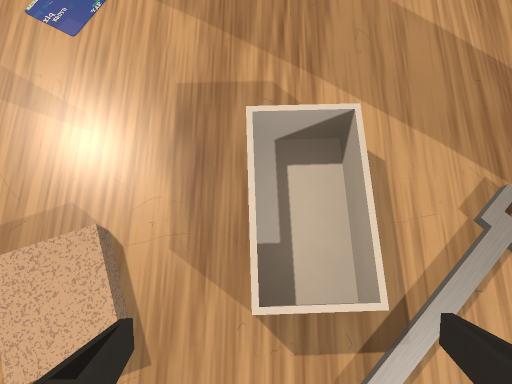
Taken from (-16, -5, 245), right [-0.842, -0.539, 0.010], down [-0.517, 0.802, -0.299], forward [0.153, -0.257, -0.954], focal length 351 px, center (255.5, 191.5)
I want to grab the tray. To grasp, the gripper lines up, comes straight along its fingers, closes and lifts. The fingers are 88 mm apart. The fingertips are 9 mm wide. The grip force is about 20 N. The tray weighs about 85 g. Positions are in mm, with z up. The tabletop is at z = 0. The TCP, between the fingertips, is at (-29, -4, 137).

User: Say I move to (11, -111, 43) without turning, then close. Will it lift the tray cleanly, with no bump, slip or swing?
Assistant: Yes
